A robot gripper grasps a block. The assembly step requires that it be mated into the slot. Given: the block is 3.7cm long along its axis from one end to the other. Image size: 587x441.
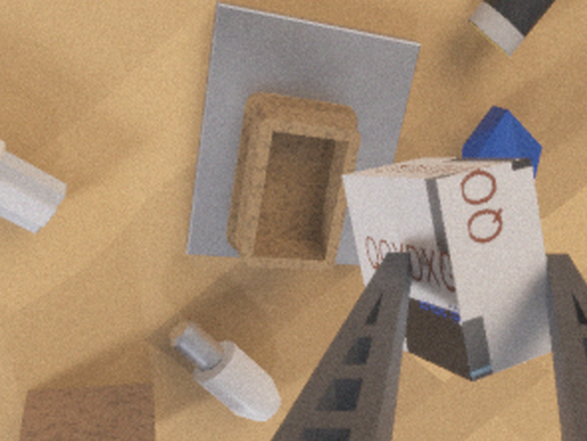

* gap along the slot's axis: 47.8 mm
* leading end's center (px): [398, 246]
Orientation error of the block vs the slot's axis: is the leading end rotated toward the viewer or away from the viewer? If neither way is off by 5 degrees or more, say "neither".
away
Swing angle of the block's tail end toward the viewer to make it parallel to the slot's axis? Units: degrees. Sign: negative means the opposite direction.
-15
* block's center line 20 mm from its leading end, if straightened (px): [429, 299]
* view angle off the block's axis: 26 degrees
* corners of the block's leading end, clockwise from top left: [341, 175], [422, 157], [450, 311], [374, 336]
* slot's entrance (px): [300, 199]
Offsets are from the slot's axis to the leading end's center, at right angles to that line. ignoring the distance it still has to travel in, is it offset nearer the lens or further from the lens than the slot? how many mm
nearer the lens, 5.3 mm
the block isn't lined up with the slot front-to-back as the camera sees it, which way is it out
forward, toward the camera
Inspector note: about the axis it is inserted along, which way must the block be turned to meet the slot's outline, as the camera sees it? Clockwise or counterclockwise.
clockwise
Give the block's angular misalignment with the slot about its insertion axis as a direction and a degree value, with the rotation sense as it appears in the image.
anticlockwise 17 deg
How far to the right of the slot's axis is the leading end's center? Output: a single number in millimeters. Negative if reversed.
14.5
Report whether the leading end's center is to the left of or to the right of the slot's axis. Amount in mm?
14.5 mm right
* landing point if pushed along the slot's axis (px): [345, 156]
